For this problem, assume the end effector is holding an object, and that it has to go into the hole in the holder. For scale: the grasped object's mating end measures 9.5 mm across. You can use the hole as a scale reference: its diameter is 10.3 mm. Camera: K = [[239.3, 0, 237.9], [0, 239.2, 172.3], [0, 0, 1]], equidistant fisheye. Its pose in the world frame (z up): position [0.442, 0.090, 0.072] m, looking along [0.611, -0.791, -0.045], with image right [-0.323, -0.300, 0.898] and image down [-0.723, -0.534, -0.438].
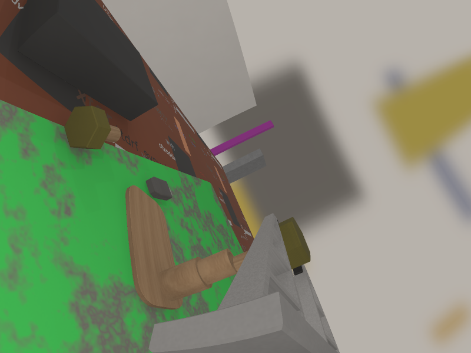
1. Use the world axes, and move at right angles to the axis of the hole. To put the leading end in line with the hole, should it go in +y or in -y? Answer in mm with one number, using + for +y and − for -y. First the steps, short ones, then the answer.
Move down in the image ≈ -3.0 mm, along [-0.95, -0.31, 0.00]
Move away from the camera ≈ 8.1 mm, along [0.31, -0.95, 0.00]
y: -3.0 × -0.31 + 8.1 × -0.95 = -6.8 mm
So: -6.8
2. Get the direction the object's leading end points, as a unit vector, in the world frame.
[0.09, -0.17, -0.98]
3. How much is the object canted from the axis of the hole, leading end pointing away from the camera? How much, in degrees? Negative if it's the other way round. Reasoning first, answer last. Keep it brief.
If it were straight, the object would be seen about 77° from end-on
It's seen about 66° from end-on
Its rear end leans 77 - 66 = 11° toward the camera, so its leading end points away from the camera
So: 11
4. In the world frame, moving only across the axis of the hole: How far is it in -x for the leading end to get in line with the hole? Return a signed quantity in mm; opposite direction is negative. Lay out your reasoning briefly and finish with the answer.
Move down in the image ≈ -3.0 mm, along [-0.95, -0.31, 0.00]
Move away from the camera ≈ 8.1 mm, along [0.31, -0.95, 0.00]
x: -3.0 × -0.95 + 8.1 × 0.31 = 5.4 mm
So: -5.4
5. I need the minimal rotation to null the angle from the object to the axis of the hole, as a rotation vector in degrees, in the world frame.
[10, 5, 0]
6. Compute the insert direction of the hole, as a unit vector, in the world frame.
[0.00, 0.00, -1.00]
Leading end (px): [235, 266]
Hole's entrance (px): [232, 260]
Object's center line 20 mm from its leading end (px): [272, 251]
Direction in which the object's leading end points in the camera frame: [-0.86, 0.46, 0.23]
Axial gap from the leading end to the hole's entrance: 1.8 mm
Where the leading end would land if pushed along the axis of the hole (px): [231, 267]
